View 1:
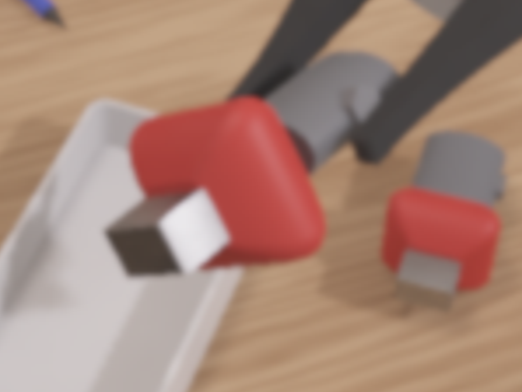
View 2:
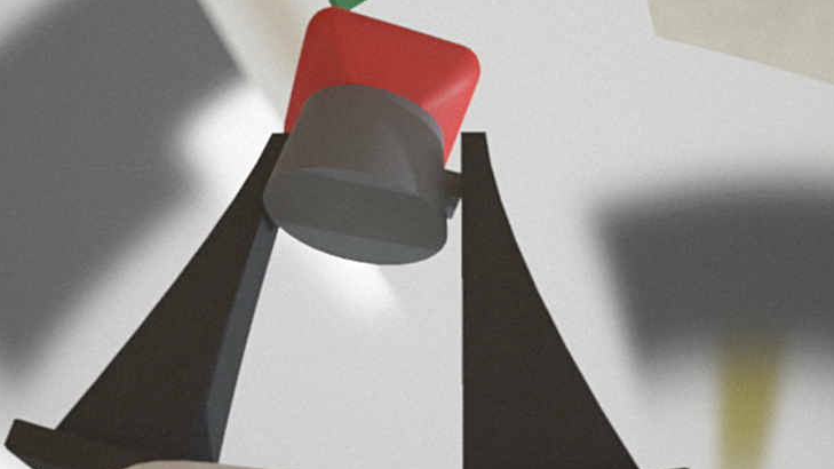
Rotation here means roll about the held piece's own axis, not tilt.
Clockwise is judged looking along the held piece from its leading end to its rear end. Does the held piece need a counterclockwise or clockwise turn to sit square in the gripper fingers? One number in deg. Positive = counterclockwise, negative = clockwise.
-19.2
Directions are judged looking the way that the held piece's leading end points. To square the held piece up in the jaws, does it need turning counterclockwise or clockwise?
Counterclockwise
